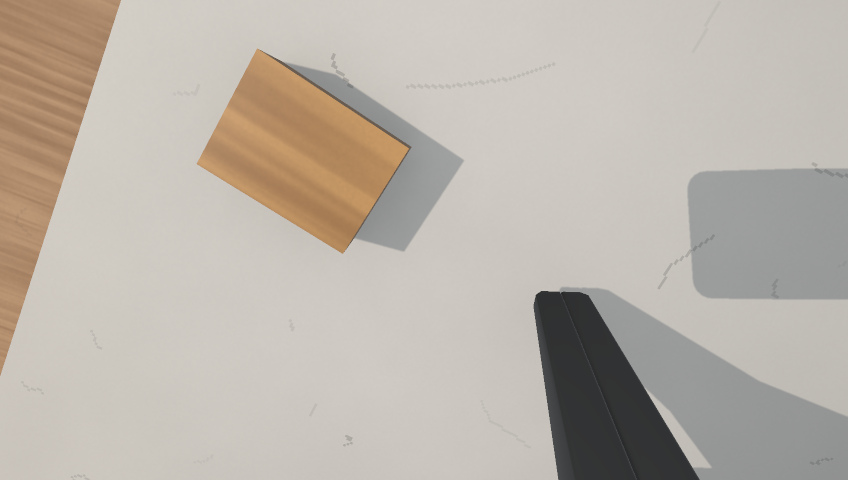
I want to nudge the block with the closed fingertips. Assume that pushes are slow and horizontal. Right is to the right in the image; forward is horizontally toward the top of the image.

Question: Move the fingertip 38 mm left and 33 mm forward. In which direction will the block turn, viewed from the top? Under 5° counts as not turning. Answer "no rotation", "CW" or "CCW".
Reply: CCW

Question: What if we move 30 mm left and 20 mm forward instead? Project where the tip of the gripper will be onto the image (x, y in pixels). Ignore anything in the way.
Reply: (423, 209)

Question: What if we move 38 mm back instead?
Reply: (548, 446)
